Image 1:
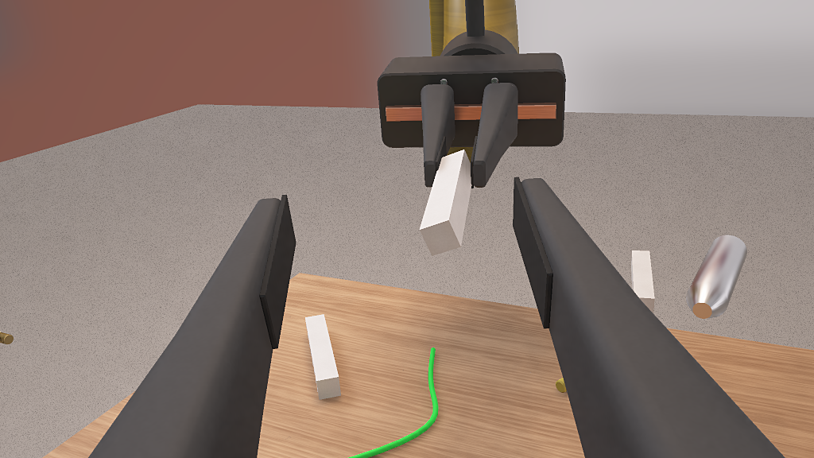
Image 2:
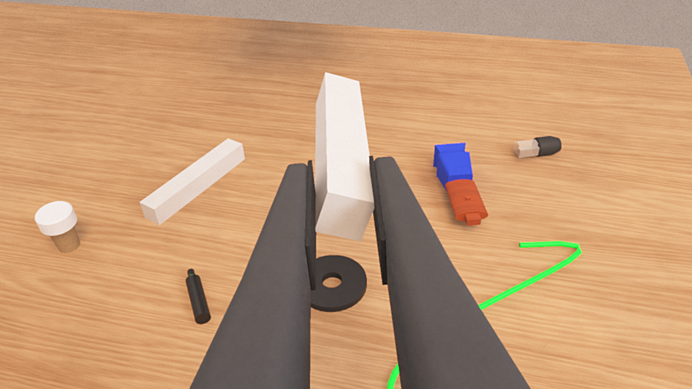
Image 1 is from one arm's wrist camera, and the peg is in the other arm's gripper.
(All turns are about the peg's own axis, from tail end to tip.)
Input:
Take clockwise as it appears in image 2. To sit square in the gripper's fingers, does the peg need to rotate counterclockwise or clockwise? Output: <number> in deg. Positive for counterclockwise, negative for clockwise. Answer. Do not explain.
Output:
+21

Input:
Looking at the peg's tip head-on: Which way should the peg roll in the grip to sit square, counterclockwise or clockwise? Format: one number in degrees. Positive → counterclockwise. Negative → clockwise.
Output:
-21

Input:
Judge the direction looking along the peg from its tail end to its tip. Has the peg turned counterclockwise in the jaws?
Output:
No

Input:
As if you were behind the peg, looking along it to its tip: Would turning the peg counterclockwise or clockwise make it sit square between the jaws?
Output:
Counterclockwise
